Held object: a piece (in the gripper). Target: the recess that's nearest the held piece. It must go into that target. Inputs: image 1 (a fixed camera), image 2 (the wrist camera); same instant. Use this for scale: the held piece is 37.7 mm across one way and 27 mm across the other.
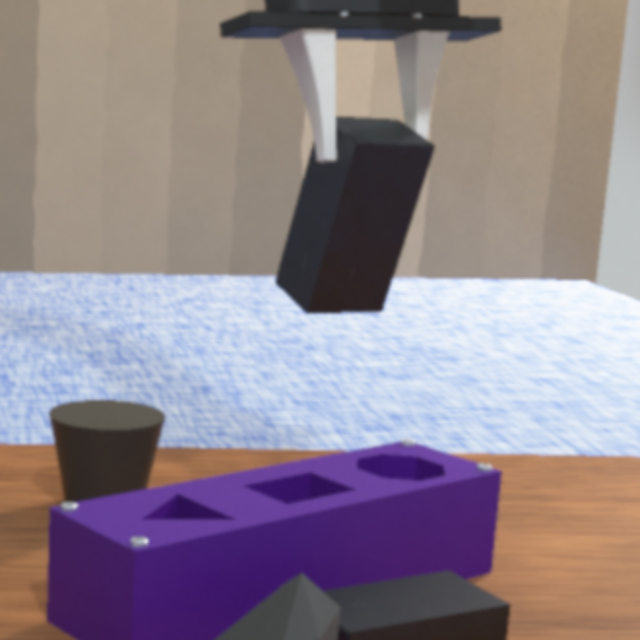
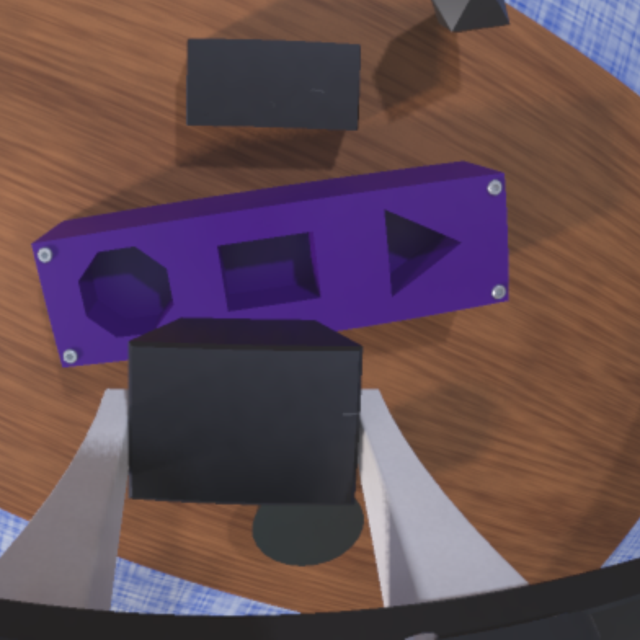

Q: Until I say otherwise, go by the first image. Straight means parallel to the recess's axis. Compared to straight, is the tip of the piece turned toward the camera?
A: No
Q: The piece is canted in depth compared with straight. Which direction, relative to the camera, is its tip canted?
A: Away from the camera
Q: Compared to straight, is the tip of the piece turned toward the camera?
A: No
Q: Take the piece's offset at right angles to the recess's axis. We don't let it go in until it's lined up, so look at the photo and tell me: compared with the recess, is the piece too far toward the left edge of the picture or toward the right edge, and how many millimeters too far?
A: Toward the right edge, 6 mm
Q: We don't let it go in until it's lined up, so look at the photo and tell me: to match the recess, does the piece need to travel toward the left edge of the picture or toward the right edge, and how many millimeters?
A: Toward the left edge, 6 mm
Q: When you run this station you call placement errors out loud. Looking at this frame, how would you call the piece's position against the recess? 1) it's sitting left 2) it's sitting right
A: 2
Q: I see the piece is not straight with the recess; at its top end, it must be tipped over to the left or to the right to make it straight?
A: It must be tipped to the left.
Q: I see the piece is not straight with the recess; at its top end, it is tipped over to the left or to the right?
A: It is tipped to the right.
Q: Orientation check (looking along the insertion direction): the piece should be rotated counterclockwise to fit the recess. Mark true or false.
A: True
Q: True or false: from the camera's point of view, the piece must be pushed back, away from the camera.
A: False
